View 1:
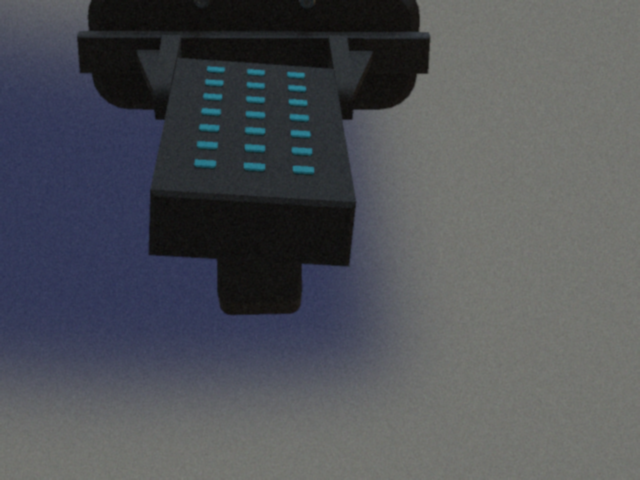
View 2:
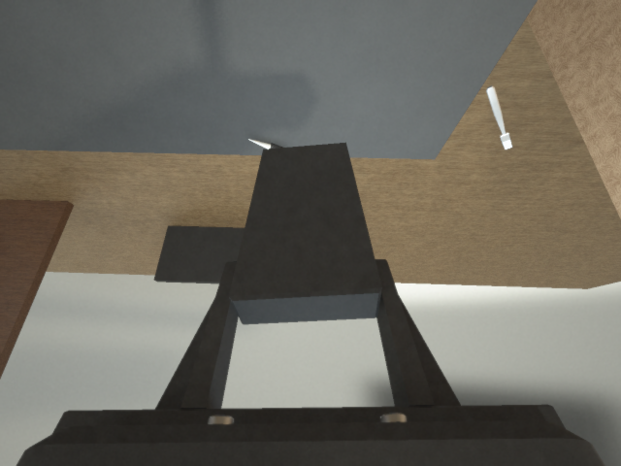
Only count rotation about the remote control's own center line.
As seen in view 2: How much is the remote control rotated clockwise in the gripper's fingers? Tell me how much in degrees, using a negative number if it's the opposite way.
-4
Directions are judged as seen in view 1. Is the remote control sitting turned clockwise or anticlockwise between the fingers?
clockwise
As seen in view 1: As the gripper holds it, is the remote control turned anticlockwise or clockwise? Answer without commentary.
clockwise
